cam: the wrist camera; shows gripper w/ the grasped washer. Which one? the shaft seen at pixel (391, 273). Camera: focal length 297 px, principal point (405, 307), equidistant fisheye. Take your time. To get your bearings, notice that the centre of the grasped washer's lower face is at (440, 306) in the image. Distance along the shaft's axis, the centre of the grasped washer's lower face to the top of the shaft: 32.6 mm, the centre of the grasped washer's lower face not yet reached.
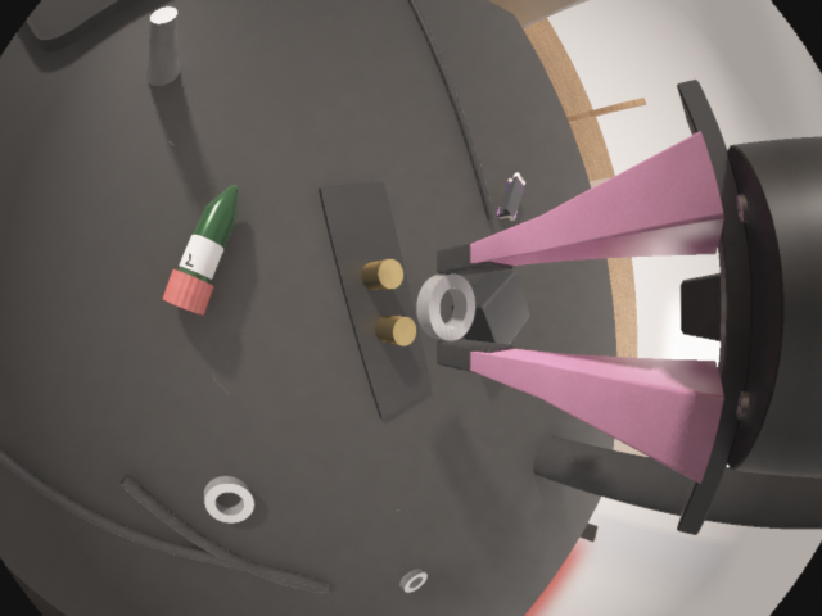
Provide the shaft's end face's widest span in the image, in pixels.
30 px

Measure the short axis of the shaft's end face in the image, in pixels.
25 px

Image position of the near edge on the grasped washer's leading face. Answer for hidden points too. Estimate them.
(416, 309)

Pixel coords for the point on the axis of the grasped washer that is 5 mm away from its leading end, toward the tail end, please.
(450, 307)

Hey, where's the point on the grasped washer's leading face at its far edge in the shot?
(462, 304)

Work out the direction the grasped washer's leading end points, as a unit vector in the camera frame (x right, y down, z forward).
[-0.61, -0.05, 0.79]

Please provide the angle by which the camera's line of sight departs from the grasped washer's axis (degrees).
44°

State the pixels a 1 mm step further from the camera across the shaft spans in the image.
1.8

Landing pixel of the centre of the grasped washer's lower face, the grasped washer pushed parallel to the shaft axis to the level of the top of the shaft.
(391, 305)

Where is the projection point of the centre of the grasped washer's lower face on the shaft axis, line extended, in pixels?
(440, 268)

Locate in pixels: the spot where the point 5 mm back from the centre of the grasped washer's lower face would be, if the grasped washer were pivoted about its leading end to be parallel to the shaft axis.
(450, 306)
